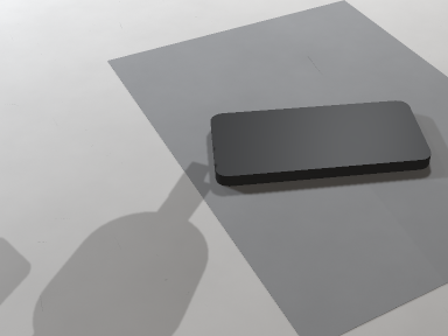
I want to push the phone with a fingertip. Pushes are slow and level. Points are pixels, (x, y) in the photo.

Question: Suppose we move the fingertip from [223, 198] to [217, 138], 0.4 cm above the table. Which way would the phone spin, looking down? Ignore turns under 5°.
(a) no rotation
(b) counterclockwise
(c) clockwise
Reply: c
